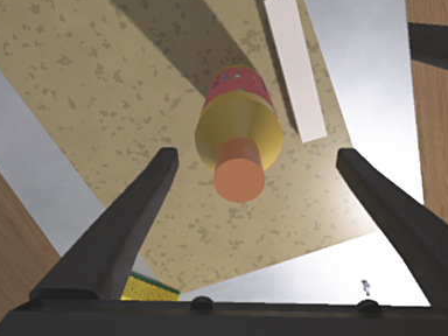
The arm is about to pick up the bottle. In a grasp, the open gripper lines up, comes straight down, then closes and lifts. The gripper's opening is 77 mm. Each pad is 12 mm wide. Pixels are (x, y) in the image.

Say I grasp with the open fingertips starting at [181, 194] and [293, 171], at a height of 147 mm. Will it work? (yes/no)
no
